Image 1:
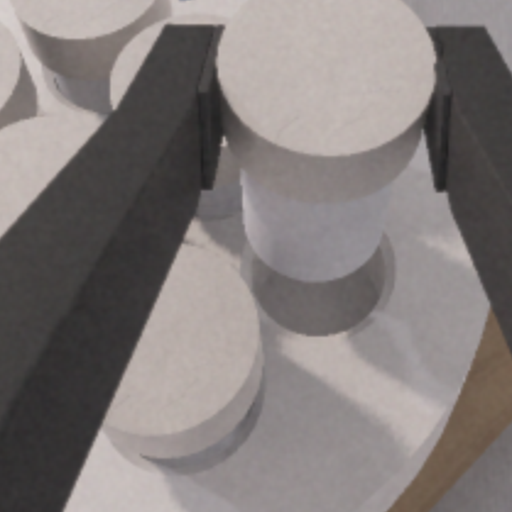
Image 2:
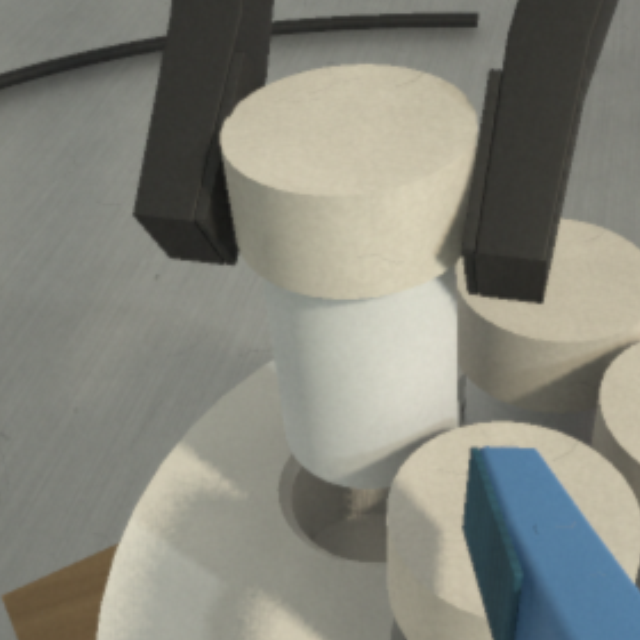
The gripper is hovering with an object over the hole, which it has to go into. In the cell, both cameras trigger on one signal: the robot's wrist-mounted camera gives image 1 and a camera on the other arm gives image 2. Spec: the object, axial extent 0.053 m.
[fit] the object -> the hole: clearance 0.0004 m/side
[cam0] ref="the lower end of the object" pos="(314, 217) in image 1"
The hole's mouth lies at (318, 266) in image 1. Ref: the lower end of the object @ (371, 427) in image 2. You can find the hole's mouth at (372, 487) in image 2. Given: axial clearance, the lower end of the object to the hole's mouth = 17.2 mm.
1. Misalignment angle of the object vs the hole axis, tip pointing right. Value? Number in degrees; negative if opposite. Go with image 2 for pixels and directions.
2
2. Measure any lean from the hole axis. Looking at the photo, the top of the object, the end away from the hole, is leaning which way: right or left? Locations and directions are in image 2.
left
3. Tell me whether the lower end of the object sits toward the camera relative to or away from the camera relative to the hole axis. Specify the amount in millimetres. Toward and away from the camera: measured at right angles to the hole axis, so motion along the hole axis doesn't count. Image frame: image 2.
Toward, 2.8 mm
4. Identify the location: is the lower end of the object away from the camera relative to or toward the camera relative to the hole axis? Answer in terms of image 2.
Toward
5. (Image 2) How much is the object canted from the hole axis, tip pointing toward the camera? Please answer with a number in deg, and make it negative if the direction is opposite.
1
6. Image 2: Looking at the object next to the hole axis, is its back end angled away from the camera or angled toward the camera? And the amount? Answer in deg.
Away, 1 degree
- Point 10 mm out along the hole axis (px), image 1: (318, 246)
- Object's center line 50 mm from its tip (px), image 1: (326, 70)
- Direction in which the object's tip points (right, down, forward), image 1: [-0.05, 0.58, 0.82]
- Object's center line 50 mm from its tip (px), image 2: (349, 145)
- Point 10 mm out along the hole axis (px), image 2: (371, 445)
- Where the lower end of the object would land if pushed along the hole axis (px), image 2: (373, 500)
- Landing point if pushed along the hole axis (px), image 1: (314, 253)
